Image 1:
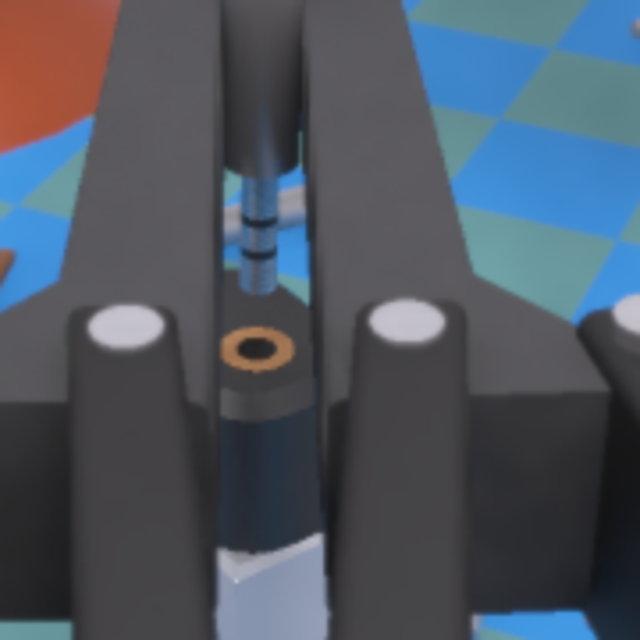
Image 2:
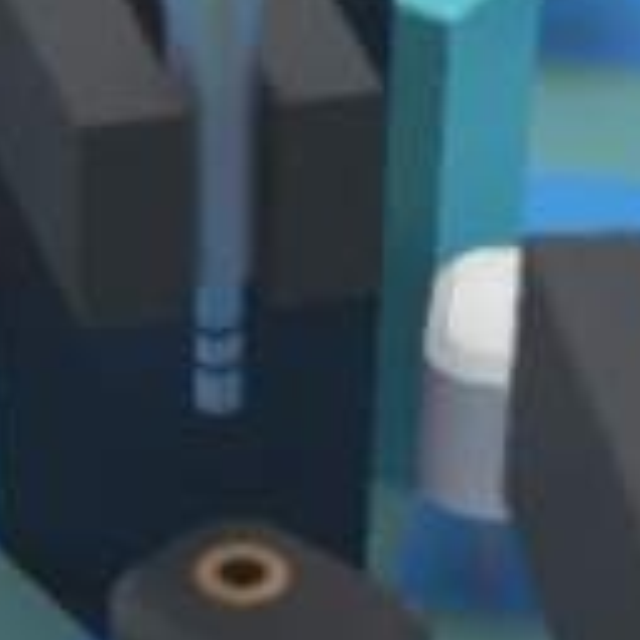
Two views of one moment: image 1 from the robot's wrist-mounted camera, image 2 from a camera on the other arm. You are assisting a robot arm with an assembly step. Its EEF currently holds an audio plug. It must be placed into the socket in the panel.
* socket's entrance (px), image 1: [256, 349]
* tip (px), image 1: [258, 288]
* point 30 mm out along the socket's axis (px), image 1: [254, 84]
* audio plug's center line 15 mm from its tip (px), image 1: [260, 150]
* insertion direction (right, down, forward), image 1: [0.00, 0.89, 0.46]
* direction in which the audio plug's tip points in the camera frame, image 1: [-0.02, 0.89, 0.46]
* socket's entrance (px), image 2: [242, 573]
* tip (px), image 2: [218, 405]
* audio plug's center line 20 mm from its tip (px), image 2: [215, 197]
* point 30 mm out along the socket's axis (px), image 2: [247, 265]
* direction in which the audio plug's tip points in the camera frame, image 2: [0.05, 0.82, 0.58]
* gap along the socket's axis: 12 mm
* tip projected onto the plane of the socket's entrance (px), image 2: [217, 522]
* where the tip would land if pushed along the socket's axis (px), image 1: [259, 391]

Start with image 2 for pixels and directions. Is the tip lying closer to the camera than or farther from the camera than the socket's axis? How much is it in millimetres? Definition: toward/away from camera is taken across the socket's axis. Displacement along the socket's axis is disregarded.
7 mm farther

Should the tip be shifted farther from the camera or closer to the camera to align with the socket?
closer

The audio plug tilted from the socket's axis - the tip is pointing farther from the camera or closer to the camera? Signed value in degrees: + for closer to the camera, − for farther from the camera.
-0.4

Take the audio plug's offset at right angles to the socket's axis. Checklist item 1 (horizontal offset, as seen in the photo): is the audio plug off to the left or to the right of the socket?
Left

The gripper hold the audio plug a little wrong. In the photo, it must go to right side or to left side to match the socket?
Right side

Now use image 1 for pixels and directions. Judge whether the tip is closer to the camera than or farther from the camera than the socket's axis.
closer

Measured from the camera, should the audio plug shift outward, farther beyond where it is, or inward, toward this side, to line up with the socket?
Outward
